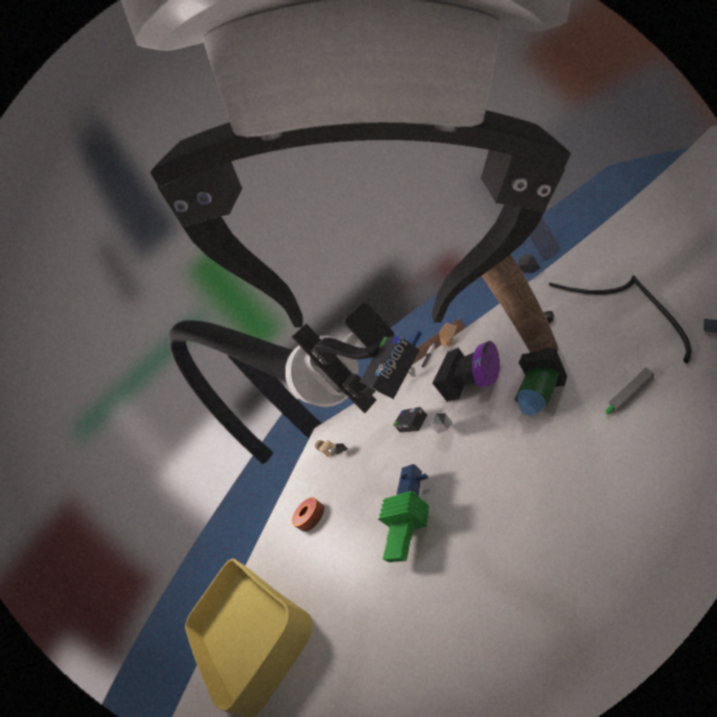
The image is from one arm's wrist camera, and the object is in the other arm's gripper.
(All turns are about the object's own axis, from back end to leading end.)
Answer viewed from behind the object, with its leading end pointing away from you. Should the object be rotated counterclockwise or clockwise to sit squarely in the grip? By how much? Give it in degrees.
Counterclockwise, 17.0°
